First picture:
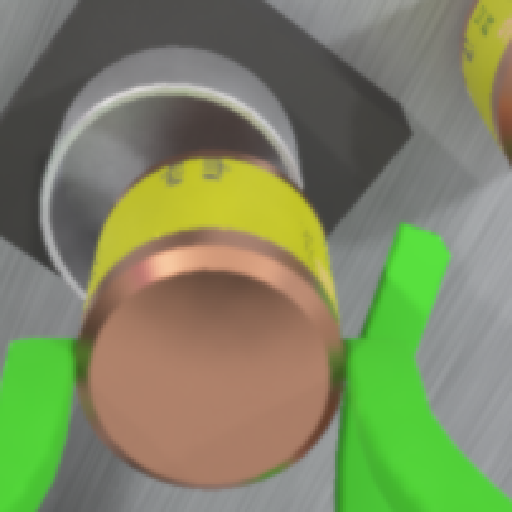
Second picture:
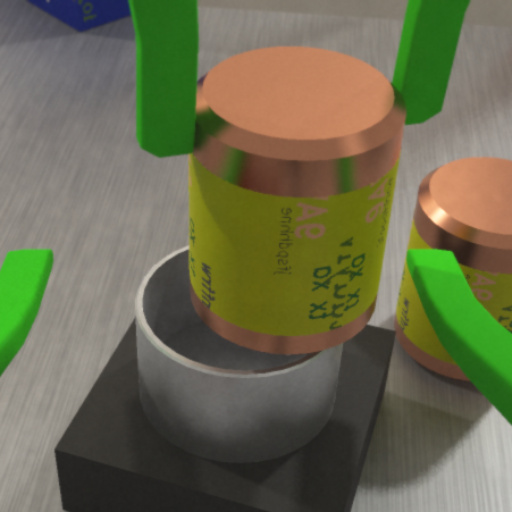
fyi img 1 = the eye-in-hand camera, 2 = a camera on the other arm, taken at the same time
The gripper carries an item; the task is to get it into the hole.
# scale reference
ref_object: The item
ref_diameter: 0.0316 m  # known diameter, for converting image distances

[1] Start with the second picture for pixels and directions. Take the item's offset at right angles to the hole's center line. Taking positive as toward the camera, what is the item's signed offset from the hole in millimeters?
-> +2.2 mm
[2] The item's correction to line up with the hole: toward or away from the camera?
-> Away
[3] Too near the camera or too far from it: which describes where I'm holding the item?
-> Too near the camera.
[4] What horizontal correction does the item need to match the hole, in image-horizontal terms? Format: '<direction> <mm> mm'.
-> left 7.1 mm
